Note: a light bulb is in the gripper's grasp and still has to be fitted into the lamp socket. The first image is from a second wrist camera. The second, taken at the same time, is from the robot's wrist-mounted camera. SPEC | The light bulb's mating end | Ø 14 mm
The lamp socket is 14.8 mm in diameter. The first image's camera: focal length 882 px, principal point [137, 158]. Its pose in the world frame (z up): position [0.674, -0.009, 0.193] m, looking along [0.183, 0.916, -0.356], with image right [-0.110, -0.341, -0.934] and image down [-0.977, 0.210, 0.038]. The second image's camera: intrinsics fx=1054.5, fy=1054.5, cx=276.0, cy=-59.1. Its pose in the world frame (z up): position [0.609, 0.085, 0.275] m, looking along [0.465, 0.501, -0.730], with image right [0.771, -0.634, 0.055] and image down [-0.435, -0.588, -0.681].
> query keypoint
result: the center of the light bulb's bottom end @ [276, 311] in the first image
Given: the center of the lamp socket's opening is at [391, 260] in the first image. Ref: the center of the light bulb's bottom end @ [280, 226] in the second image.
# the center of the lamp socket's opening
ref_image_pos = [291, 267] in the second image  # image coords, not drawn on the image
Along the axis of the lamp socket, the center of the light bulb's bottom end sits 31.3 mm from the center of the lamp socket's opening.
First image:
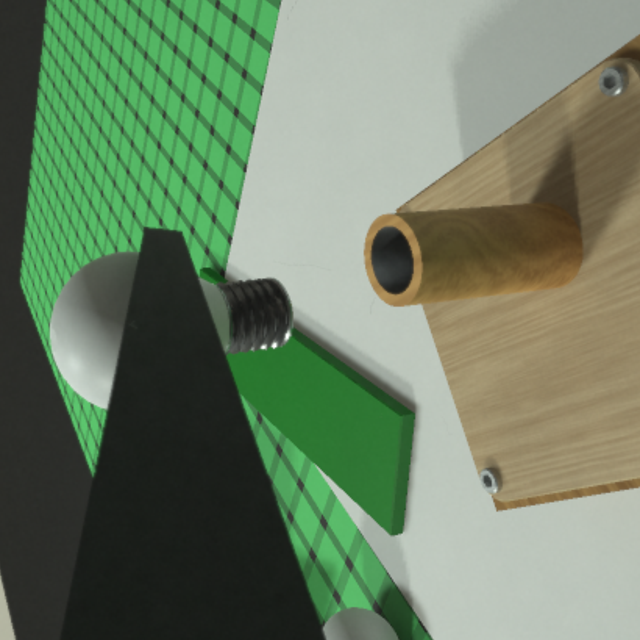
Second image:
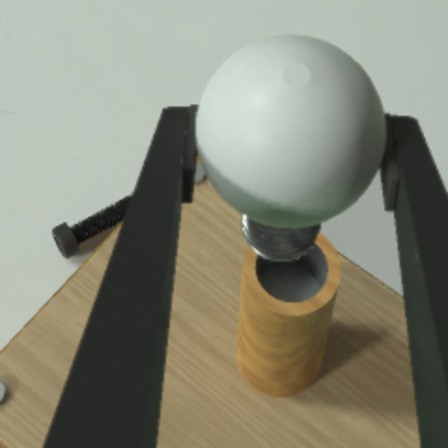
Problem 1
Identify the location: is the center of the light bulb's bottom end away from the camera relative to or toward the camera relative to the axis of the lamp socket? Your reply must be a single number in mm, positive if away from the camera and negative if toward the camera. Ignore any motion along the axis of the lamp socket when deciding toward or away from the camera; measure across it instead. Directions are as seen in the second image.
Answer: -8.1
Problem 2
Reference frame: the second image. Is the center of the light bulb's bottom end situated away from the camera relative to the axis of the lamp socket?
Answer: no
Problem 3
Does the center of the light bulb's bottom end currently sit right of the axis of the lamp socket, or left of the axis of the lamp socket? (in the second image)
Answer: left
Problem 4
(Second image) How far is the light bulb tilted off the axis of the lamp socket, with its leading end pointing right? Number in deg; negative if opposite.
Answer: 0
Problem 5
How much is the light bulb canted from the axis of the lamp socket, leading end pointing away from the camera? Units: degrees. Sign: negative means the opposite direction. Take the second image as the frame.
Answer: 1
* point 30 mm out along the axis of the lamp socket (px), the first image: [269, 271]
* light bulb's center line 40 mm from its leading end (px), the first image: [84, 336]
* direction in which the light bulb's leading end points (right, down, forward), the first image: [0.93, -0.05, 0.36]
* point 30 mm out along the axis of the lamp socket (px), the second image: [302, 192]
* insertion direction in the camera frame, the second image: [-0.06, 0.68, 0.73]
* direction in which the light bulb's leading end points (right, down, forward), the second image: [-0.05, 0.67, 0.74]
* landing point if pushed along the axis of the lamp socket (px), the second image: [271, 303]
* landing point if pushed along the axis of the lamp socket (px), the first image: [407, 296]
